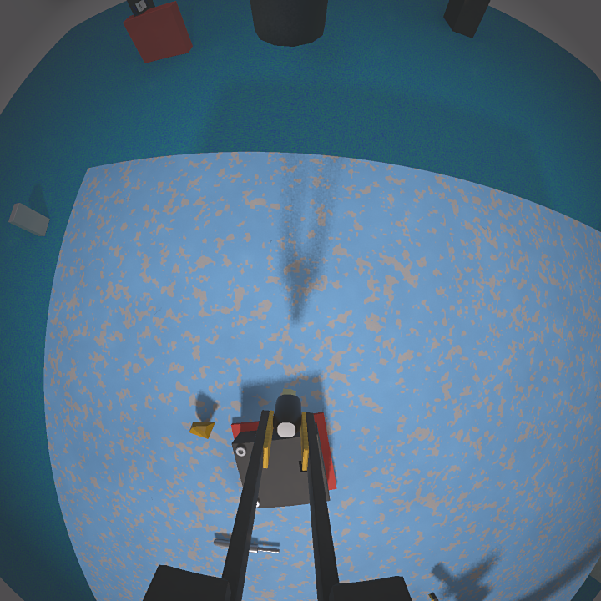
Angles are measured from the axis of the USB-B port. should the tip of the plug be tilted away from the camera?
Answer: yes
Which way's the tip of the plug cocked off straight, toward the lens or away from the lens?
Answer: Toward
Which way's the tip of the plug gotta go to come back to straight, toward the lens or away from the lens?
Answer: Away
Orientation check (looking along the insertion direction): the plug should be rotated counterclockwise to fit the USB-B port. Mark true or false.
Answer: True
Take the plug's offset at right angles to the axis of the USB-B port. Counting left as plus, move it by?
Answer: -14 mm
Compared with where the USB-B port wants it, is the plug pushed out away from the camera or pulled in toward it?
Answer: Pulled in
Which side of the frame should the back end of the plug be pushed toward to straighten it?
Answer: Left
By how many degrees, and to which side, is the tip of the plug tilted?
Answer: 3° to the left
